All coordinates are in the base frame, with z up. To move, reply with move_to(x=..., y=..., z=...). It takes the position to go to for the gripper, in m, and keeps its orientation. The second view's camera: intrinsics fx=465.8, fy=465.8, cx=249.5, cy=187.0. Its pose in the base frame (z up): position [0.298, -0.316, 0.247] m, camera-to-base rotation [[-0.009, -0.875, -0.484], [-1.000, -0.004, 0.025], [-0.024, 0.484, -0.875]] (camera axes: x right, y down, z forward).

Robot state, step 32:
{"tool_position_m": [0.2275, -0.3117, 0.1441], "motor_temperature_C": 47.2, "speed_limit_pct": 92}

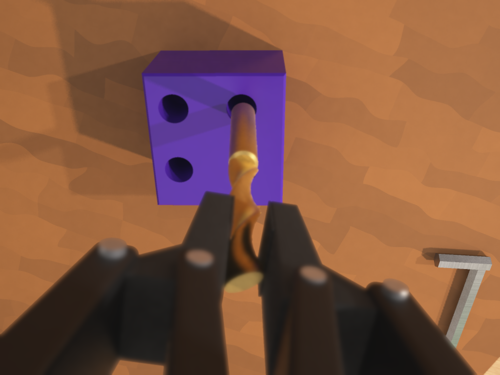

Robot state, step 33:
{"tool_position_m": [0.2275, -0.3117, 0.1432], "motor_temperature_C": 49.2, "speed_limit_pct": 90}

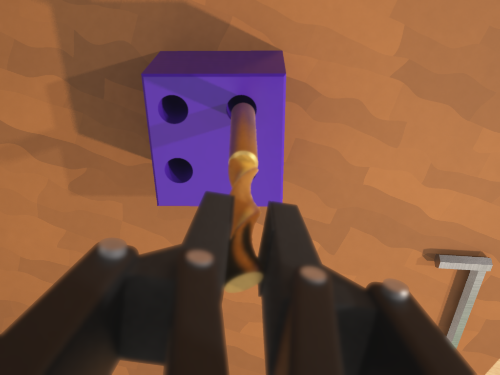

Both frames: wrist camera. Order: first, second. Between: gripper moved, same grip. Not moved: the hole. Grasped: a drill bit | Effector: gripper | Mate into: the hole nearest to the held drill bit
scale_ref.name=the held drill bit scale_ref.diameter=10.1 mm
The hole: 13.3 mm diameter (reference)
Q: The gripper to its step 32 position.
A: move_to(x=0.2275, y=-0.3117, z=0.1441)
